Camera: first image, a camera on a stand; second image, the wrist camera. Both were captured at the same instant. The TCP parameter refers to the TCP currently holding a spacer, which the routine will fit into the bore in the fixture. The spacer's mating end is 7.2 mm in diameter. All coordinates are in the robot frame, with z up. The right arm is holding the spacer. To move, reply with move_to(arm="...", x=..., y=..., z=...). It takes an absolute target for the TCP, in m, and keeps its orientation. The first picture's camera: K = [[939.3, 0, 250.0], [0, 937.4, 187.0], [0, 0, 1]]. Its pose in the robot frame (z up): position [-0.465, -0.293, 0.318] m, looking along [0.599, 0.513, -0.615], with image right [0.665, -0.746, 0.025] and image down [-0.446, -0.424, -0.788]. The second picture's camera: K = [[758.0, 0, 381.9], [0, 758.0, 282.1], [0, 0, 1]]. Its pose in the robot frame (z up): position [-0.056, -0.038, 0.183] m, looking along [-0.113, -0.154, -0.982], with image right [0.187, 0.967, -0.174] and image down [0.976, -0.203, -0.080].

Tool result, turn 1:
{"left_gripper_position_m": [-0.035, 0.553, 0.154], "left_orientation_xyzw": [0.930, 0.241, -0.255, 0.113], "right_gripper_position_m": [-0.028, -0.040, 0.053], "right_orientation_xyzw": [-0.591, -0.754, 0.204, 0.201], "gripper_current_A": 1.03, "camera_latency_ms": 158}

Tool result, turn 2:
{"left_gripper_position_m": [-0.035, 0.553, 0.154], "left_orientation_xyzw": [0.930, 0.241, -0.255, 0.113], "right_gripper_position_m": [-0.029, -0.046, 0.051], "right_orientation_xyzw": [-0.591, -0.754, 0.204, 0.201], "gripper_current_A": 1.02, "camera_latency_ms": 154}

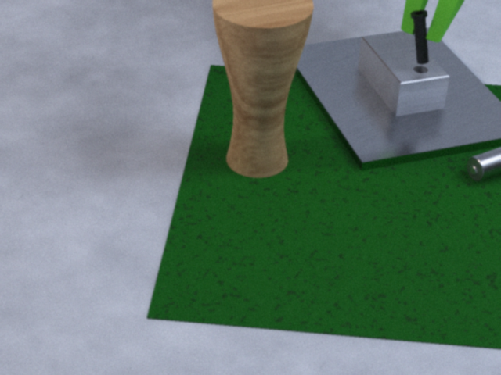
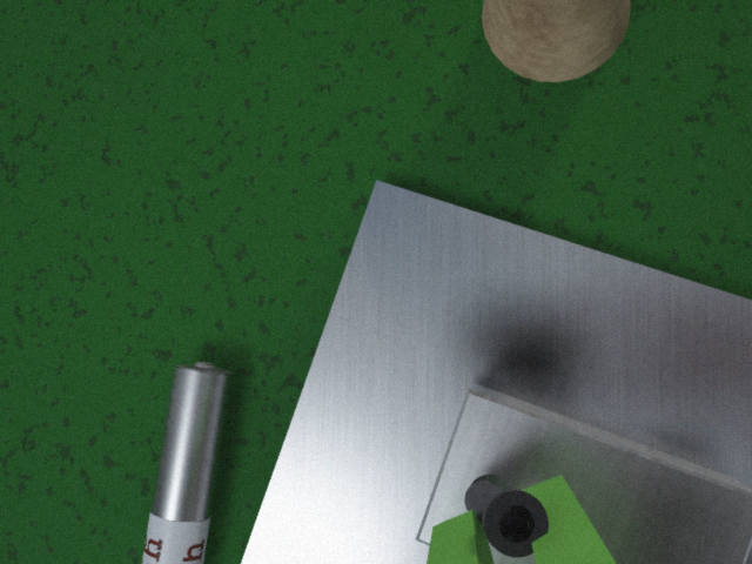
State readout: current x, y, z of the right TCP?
[-0.029, -0.046, 0.051]
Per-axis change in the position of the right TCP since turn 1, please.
[-0.001, -0.006, -0.002]
